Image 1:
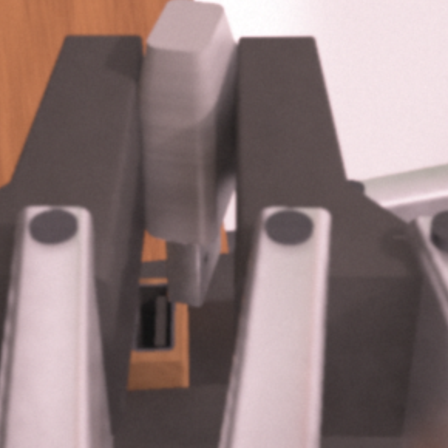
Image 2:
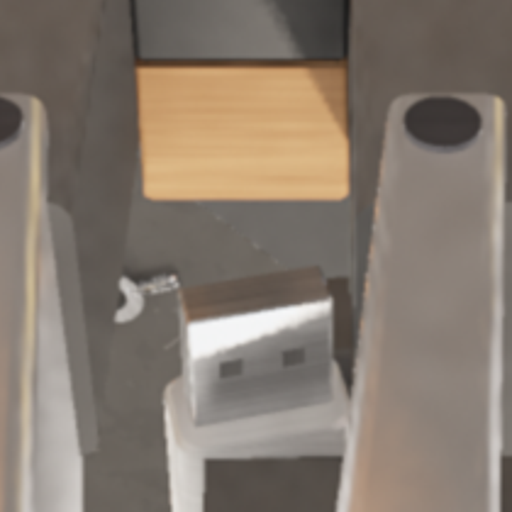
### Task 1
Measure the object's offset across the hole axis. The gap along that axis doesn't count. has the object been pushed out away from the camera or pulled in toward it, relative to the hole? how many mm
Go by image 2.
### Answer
pulled in toward the camera, 6.0 mm
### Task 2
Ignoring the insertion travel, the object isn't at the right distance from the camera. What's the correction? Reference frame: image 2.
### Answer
Move it farther from the camera.
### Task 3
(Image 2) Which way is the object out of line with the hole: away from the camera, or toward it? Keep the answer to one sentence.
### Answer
It is out of line toward the camera.
